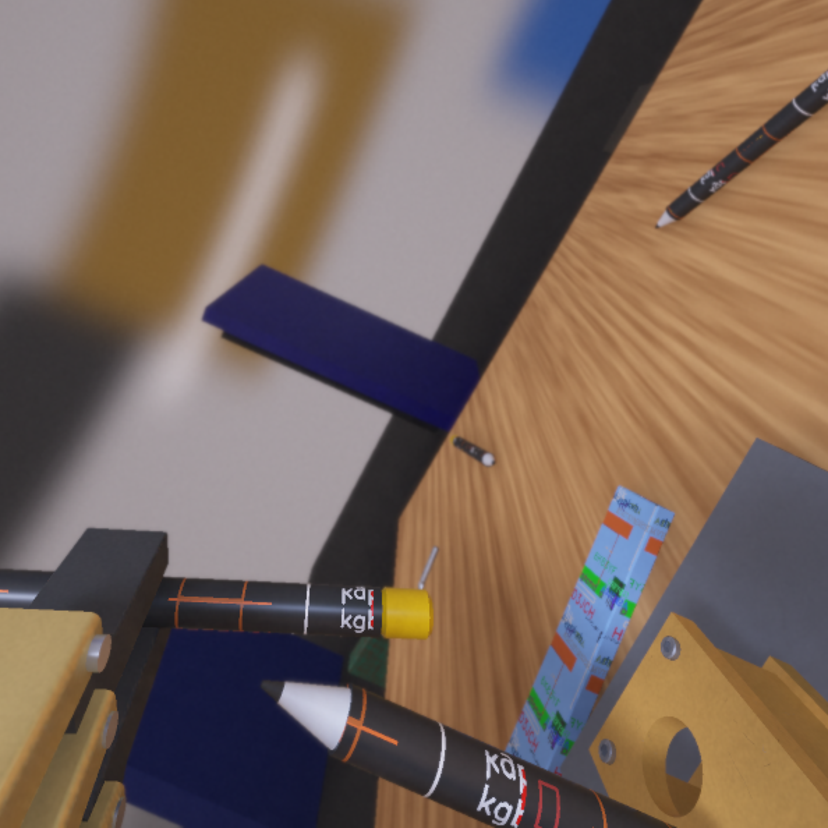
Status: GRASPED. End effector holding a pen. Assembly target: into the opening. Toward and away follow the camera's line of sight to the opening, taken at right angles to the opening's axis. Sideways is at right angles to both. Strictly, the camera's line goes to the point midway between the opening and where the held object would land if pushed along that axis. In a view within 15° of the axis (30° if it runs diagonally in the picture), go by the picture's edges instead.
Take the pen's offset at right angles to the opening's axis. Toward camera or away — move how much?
6.8 mm toward the camera.
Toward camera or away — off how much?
6.8 mm away from the camera.
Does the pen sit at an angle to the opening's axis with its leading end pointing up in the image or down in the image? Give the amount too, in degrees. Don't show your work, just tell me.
19° up
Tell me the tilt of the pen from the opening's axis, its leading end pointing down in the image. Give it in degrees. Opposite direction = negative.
-19
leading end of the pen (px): [430, 614]
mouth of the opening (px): [670, 764]
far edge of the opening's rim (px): [642, 750]
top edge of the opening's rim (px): [675, 717]
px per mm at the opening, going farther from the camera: 4.1
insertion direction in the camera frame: [0.91, 0.41, 0.01]
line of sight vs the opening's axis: 51°
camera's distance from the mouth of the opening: 15.1 cm
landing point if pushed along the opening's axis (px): [651, 712]
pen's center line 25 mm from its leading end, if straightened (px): [323, 566]
